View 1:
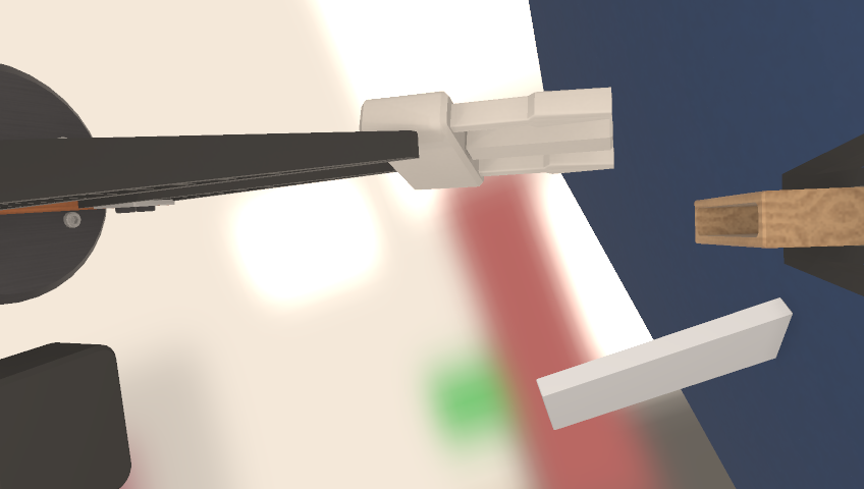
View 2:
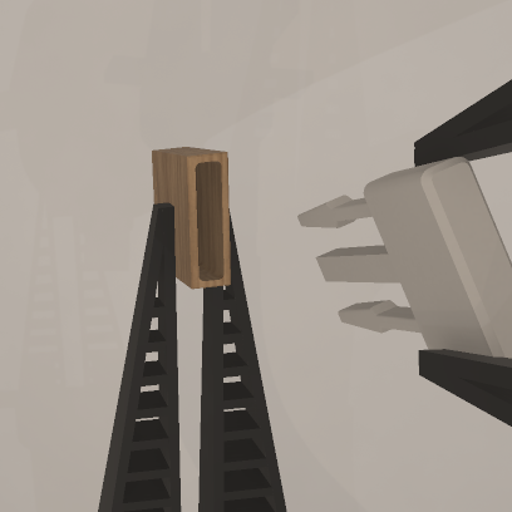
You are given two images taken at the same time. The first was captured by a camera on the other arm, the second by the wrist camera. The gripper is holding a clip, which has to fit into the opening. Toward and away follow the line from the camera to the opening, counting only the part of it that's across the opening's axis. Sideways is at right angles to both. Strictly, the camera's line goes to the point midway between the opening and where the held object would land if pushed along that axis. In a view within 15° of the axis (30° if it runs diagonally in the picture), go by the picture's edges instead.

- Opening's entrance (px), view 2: [209, 222]

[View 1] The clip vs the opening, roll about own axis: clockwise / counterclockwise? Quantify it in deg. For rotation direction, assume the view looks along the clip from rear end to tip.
17° counterclockwise
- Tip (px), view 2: [330, 264]
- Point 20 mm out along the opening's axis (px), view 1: [622, 224]

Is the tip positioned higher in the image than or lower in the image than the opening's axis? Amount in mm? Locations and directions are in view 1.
18.4 mm higher

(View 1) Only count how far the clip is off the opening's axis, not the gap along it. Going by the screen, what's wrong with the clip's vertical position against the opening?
It's high
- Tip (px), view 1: [612, 131]
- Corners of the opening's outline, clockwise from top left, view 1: [696, 208], [758, 201], [758, 237], [697, 235]
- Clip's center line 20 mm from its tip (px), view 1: [509, 140]
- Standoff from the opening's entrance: 23.0 mm
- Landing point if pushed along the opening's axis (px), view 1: [739, 125]
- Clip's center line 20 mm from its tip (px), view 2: [384, 263]
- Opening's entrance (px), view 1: [723, 221]

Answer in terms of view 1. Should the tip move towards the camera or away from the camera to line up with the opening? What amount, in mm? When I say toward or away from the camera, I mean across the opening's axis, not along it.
6.5 mm away

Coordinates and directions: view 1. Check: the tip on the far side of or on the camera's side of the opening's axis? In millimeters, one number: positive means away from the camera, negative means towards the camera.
-6.5
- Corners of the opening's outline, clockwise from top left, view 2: [195, 163], [221, 160], [224, 279], [199, 281]

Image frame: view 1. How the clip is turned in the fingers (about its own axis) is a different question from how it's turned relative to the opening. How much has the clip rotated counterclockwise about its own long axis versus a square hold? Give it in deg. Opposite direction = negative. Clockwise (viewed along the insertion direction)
+21

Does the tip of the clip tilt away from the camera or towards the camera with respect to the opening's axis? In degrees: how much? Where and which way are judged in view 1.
12° towards

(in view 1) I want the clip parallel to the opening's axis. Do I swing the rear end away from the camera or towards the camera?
Towards
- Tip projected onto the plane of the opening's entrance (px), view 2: [282, 246]
